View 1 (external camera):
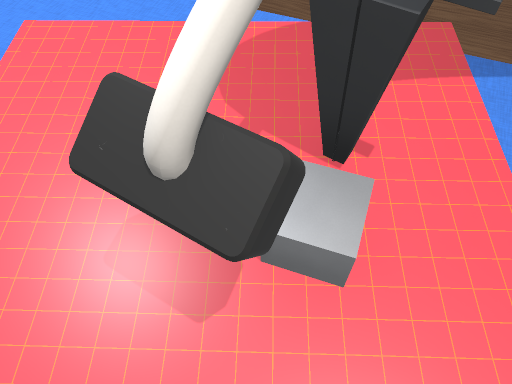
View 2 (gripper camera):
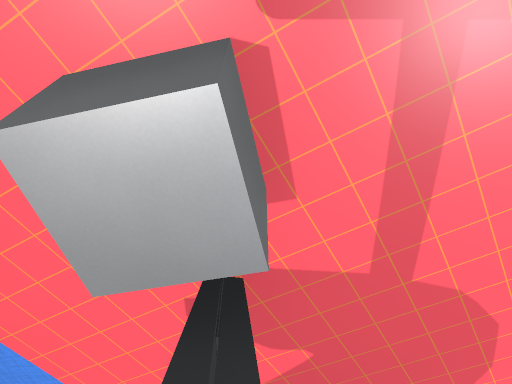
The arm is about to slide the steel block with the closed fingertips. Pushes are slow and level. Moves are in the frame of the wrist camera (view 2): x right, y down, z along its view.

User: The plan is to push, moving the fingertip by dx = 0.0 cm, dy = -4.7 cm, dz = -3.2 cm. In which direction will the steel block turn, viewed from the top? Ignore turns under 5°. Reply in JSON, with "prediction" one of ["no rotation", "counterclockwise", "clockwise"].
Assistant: {"prediction": "counterclockwise"}
